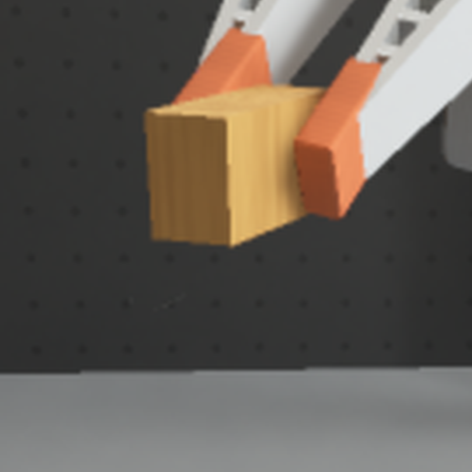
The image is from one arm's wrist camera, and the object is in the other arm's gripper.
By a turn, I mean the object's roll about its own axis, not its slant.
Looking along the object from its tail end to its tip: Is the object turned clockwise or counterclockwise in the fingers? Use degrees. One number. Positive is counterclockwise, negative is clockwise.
-9.0
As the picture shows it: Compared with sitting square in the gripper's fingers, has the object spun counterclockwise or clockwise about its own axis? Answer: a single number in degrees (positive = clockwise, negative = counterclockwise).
-9.0
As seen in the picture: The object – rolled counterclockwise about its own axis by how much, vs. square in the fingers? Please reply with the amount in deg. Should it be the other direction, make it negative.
9.0
